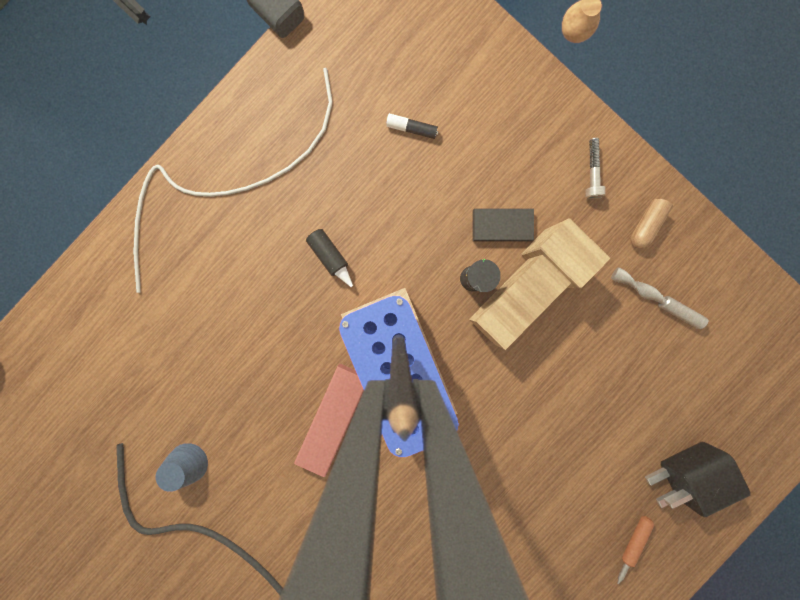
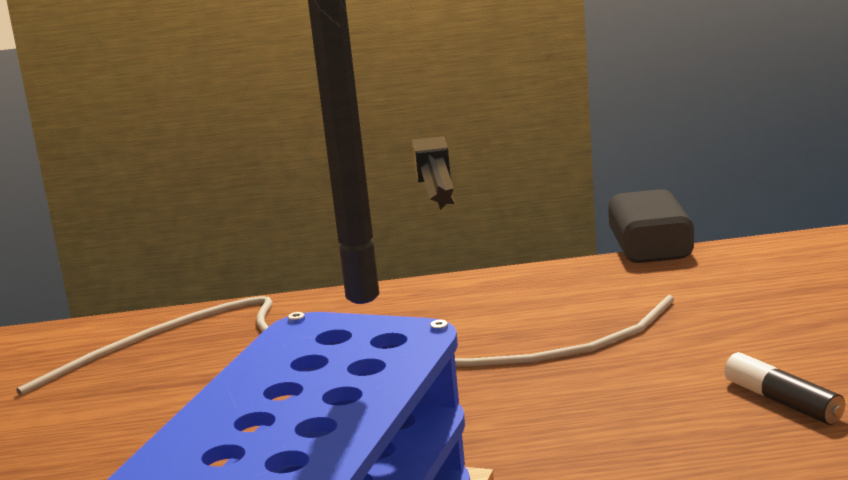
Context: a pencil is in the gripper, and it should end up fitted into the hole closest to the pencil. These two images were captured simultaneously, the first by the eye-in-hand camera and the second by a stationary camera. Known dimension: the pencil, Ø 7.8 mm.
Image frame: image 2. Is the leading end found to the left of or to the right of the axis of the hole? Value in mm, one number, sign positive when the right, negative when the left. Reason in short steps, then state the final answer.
Leading end at (362,298), hole at (366,367)
Gap along the axis ≈ 16.5 mm
Pushed straight in, it lands at (370,364)
Its miss has a component of 4.5 px to the right
Scale that way ≈ 4.37 px/mm
Offset = 4.5 / 4.37 = 1.0 mm
So: 1.0
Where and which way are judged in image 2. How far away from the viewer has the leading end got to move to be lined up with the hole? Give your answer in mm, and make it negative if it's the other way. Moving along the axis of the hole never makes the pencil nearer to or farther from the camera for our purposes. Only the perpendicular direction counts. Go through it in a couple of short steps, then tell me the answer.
Leading end at (362,298), hole at (366,367)
Gap along the axis ≈ 16.5 mm
Pushed straight in, it lands at (370,364)
Its miss has a component of 1.9 px away from the viewer
Scale that way ≈ 1.87 px/mm
Offset = 1.9 / 1.87 = 1.0 mm
So: -1.0
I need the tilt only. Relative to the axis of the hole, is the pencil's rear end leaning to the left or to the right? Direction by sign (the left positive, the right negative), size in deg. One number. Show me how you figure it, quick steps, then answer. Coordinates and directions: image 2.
Leading end at (362,298)
50 mm back along its center line: (336,83)
If it were straight, that would be at (337,82)
The difference has a component of 0.7 px to the left
At about 4.73 px/mm, that's 0.7 / 4.73 = 0.1 mm
Its rear end leans asin(0.1 / 50) = 0° that way
So: 0
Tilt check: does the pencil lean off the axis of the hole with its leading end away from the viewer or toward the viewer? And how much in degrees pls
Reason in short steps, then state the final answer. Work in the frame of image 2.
If it were straight, the pencil would be seen about 68° from end-on
It's seen about 67° from end-on
Its rear end leans 68 - 67 = 1° toward the viewer, so its leading end points away from the viewer
So: 1° away
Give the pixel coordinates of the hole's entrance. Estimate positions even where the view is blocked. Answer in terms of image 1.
(398,339)
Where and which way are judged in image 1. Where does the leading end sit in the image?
(398,340)
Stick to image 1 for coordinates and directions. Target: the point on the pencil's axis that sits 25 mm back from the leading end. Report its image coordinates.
(399,347)
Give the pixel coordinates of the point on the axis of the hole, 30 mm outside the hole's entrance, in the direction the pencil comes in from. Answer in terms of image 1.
(398,346)
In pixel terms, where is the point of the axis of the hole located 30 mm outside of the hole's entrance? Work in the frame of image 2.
(351,244)
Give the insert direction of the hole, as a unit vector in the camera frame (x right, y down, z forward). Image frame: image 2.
[0.09, 0.93, 0.34]
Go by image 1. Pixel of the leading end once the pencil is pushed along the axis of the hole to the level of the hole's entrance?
(398,337)
